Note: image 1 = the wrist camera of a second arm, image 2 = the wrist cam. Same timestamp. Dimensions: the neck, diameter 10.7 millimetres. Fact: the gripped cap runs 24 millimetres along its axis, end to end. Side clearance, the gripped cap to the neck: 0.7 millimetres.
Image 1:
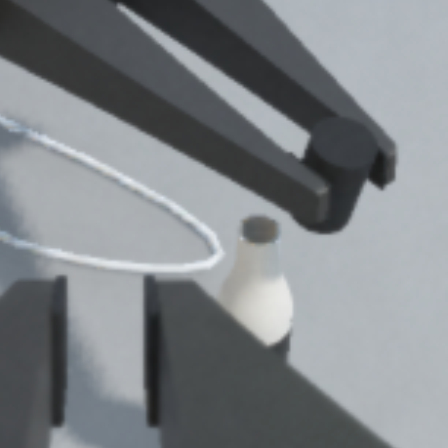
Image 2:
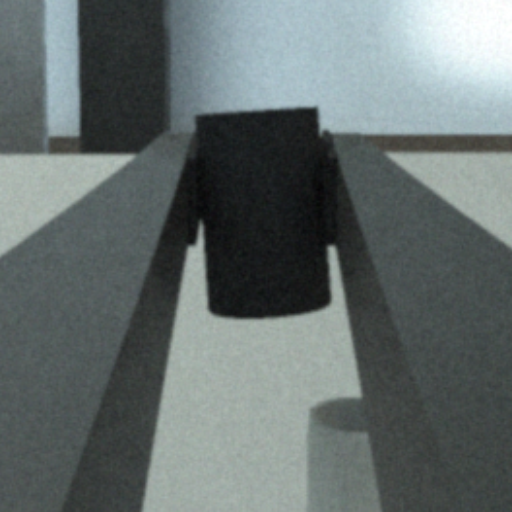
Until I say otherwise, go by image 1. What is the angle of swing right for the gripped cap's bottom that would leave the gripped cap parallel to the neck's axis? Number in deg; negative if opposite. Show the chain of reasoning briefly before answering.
Bottom at (318, 209)
20 mm back along its center line: (339, 154)
If it were straight, that would be at (325, 148)
The difference has a component of 14.2 px right
At about 4.47 px/mm, that's 14.2 / 4.47 = 3.2 mm
Its rear end leans asin(3.2 / 20) = 9° that way, so its bottom points left
Answer: 9
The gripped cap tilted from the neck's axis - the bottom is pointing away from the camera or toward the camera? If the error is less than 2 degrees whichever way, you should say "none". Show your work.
Bottom at (318, 209)
20 mm back along its center line: (339, 154)
If it were straight, that would be at (325, 148)
The difference has a component of 3.7 px toward the camera
At about 3.06 px/mm, that's 3.7 / 3.06 = 1.2 mm
Its rear end leans asin(1.2 / 20) = 3° that way, so its bottom points away from the camera
Answer: away
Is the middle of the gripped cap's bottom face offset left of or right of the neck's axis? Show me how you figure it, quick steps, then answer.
Bottom at (318, 209), neck at (259, 230)
Gap along the axis ≈ 9.5 mm
Pushed straight on, it lands at (315, 236)
Its miss has a component of 57.0 px right
Scale that way ≈ 4.14 px/mm
Offset = 57.0 / 4.14 = 13.8 mm
Answer: right
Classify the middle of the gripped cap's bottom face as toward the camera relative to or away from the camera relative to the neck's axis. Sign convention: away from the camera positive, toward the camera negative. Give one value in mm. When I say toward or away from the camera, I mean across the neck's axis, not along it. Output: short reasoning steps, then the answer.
Image 1: bottom at (318, 209), neck at (259, 230)
Image 2: bottom at (270, 307), neck at (354, 415)
Let g be the gap along the axis, d the offset away from image 1's camera, and s the offset to the right in image 1
s ≈ 13.7 mm
In image 1 it looks 5.8 mm out along the axis: 0.68 g + 0.73 d - 0.02 s = 5.8
In image 2 it looks 12.3 mm out along the axis: 0.91 g - 0.32 d + 0.25 s = 12.3
Solving: g = 9.6 mm, d = -0.6 mm
Answer: -0.6
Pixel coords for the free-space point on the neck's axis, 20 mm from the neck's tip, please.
(263, 171)
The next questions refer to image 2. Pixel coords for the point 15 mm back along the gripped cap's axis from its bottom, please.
(261, 185)
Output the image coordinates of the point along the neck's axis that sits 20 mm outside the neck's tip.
(357, 246)
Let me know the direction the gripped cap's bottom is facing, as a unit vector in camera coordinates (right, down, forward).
[0.07, 1.00, -0.01]
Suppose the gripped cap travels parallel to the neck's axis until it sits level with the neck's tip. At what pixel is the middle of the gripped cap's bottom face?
(269, 381)
